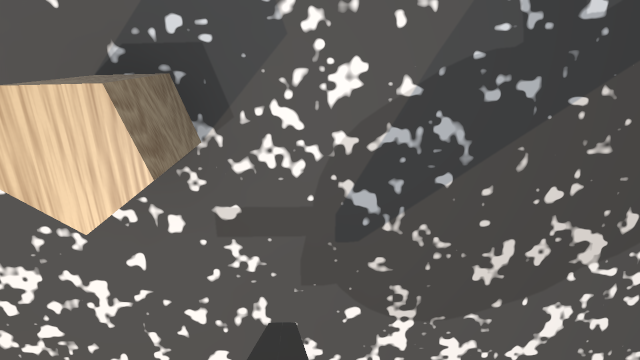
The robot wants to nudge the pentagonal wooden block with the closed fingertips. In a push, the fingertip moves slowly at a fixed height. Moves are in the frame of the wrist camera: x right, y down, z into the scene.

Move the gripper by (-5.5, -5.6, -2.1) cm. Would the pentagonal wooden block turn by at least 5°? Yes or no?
Yes
